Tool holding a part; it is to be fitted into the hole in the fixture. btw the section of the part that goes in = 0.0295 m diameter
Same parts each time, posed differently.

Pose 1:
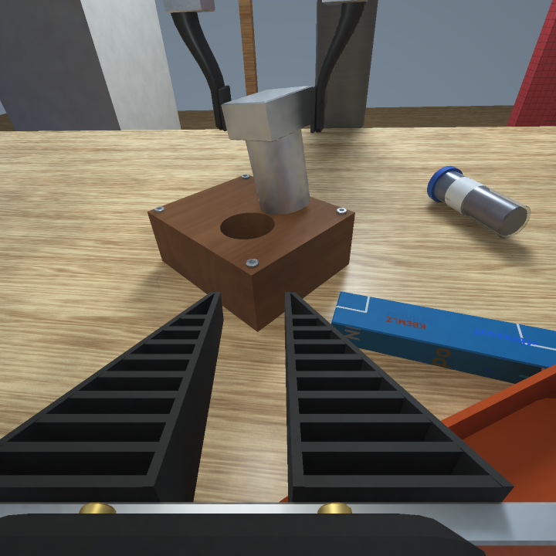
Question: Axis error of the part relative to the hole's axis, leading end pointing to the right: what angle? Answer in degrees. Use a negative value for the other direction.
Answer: 8

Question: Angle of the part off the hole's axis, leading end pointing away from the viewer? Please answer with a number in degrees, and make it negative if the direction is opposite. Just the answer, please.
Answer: -3

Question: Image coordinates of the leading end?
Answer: (285, 203)

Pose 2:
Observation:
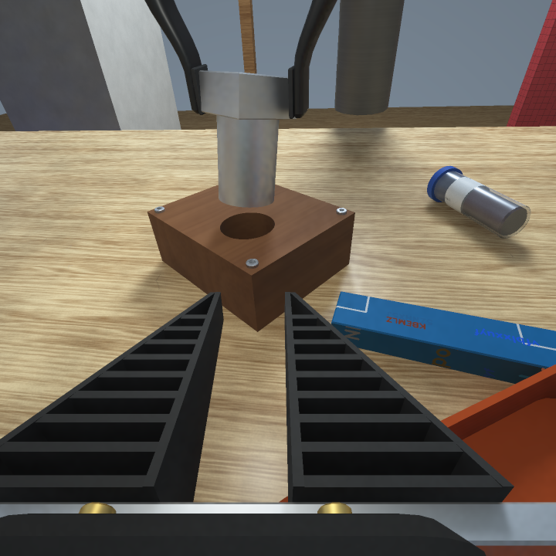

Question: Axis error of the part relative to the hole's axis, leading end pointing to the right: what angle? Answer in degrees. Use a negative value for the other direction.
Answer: -7

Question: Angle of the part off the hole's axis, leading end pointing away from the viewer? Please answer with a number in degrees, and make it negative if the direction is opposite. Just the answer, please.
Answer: -7

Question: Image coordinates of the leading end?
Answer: (246, 198)

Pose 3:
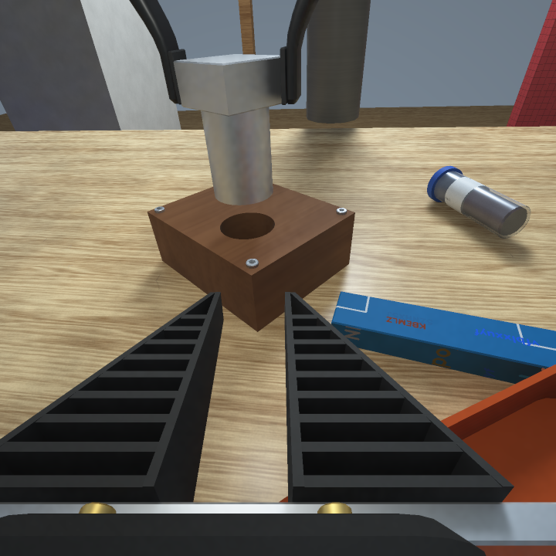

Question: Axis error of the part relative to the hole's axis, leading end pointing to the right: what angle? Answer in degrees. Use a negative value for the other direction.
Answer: 0

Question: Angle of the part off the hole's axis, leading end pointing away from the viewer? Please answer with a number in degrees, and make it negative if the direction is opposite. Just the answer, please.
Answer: 0

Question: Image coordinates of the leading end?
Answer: (244, 192)

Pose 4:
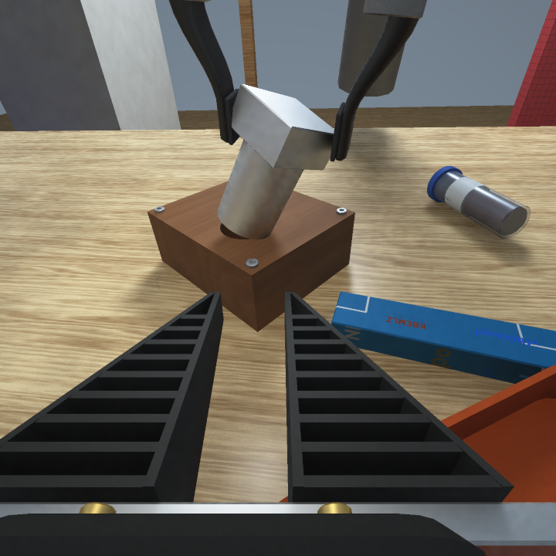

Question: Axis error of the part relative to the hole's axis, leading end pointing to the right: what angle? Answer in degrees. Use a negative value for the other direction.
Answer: -25

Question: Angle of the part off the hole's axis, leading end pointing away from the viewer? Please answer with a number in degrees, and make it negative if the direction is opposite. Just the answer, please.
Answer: 7

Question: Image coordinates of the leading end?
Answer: (245, 220)

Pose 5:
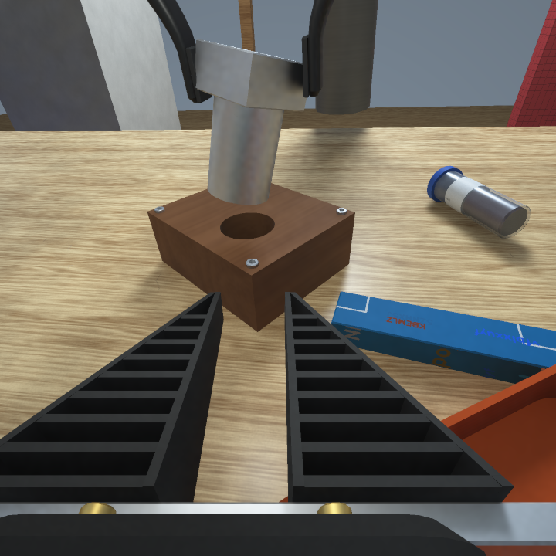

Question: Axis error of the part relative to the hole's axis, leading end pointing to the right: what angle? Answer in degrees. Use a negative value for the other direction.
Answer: -13

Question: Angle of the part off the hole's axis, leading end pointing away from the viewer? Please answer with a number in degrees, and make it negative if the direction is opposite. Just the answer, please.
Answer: -2

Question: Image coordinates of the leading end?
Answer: (238, 192)
